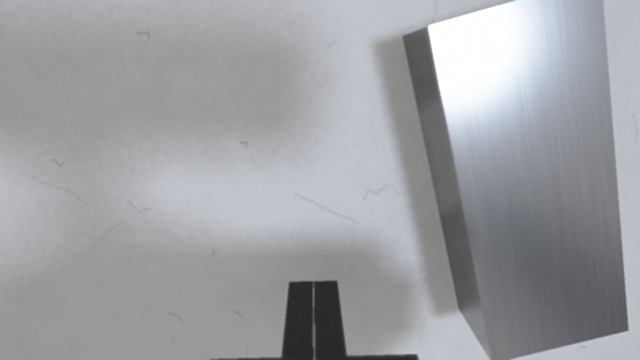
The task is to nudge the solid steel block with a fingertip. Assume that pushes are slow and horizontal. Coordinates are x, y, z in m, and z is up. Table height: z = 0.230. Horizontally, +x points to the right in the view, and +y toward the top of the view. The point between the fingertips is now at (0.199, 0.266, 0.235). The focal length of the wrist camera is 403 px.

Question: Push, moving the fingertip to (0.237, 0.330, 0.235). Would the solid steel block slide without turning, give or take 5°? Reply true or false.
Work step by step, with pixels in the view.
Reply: The push goes from (313, 296) to (496, 19).
In the view, it goes mostly up.
The center of mass is at (513, 181). Projected to the push's height, it's at (503, 175).
The push's line passes left of the center of mass.
Pushing up, left of the center of mass, turns it clockwise.
Answer: false

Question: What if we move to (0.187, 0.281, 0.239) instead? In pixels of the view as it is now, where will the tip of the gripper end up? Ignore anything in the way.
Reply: (259, 245)
